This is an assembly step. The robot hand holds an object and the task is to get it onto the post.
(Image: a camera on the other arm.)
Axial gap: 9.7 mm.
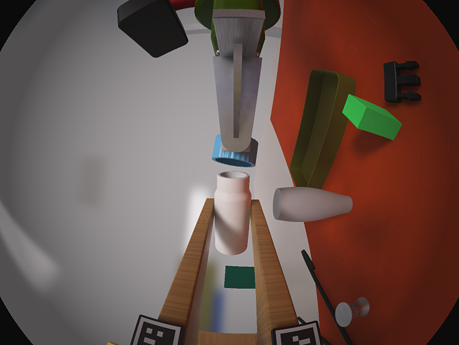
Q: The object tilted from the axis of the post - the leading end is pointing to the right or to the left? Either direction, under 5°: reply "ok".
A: left

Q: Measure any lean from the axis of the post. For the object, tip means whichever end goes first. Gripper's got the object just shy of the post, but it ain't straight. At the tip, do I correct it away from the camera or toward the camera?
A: Away

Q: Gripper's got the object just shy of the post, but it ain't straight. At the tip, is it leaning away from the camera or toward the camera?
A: Toward

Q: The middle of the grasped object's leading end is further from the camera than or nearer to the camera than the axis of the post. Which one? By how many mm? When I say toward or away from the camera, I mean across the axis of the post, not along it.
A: Can't tell exactly from this view: probably between 9.0 mm nearer and 4.0 mm further. I'd look again from closer, or from another side.
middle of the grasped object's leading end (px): (233, 162)
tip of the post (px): (233, 174)
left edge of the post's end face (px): (217, 174)
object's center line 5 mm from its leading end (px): (234, 155)
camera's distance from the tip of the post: 11.9 cm
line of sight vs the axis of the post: 76°
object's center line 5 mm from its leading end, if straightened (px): (233, 155)
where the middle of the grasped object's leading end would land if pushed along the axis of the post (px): (233, 176)
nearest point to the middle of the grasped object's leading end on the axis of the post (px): (233, 161)
